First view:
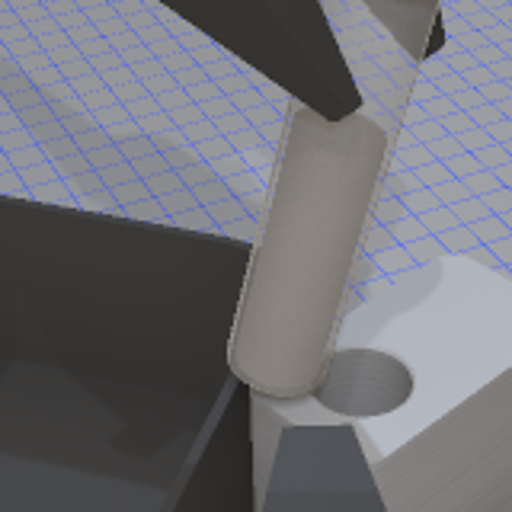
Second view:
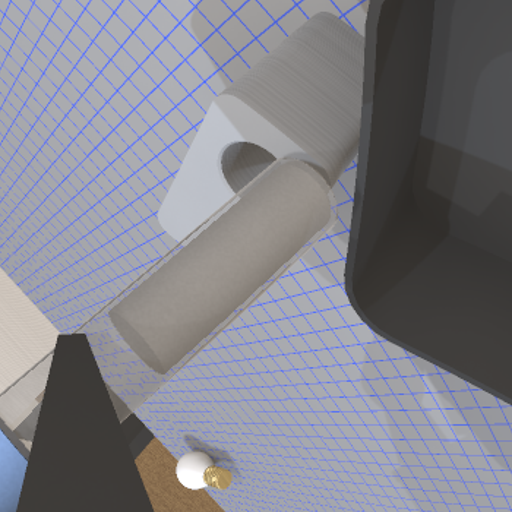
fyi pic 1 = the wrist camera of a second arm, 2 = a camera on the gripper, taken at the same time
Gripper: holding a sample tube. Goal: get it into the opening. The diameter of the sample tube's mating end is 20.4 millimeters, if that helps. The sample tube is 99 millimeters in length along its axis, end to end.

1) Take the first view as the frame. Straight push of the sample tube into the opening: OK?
Not yet. Tilt the sample tube's tail end 13° to the left and 3° nearer to the camera, pivoting on its tip. Shift the sample tube 17.4 mm to the right. Then slide it straight in.
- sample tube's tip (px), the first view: [275, 366]
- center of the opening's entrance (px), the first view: [361, 379]
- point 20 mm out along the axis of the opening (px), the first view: [363, 302]
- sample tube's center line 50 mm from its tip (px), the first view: [334, 153]
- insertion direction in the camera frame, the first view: [-0.01, 0.72, 0.70]
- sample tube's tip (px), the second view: [306, 191]
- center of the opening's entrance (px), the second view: [254, 178]
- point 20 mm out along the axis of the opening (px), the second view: [211, 224]
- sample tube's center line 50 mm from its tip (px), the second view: [152, 328]
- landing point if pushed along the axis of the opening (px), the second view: [312, 183]
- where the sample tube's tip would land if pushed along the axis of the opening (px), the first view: [275, 379]

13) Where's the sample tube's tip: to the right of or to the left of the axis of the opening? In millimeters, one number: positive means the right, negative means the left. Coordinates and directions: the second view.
11.7

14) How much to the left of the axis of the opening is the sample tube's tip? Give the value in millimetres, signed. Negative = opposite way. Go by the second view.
-11.7
